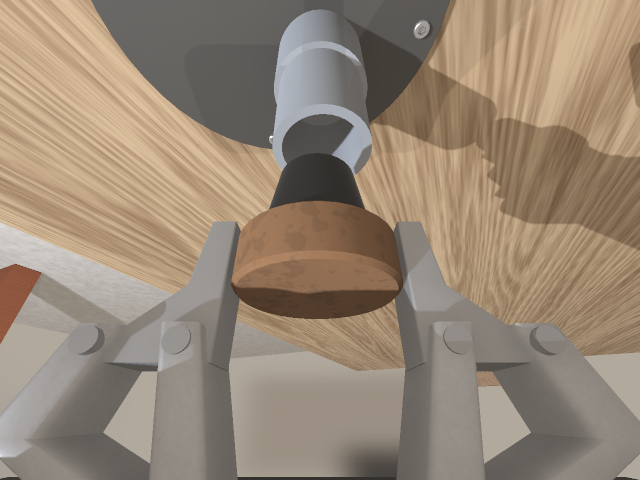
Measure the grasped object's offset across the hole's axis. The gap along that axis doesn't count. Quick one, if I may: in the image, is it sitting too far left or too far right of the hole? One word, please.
left
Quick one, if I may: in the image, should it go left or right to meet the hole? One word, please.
right
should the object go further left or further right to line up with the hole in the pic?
further right
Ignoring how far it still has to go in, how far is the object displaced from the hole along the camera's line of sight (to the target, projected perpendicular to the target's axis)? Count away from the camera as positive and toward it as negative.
-4.3 mm
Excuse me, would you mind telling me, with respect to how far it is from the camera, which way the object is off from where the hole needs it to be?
Too near the camera
